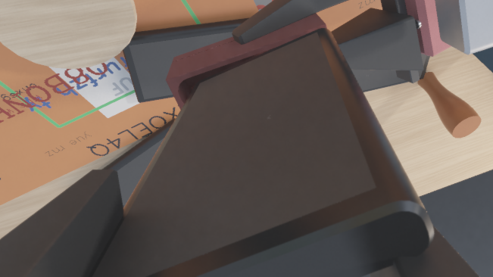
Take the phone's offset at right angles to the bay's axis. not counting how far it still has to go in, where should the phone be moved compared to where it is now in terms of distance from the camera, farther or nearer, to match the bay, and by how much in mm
farther, 3.1 mm

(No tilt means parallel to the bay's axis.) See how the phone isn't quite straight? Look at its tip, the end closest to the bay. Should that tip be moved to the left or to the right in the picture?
Left

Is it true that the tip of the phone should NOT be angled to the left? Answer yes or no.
no

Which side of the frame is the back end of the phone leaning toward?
Left

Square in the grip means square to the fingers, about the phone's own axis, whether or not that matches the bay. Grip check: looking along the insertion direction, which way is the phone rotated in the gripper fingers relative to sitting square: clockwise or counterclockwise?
Counterclockwise

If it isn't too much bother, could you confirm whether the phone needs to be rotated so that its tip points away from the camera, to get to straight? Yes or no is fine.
No

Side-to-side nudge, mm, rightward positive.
-4.5 mm

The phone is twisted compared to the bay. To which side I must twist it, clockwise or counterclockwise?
Clockwise

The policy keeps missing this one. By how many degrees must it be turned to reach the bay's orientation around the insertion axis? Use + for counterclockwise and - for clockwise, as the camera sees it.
-6.2°

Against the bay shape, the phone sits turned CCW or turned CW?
CCW
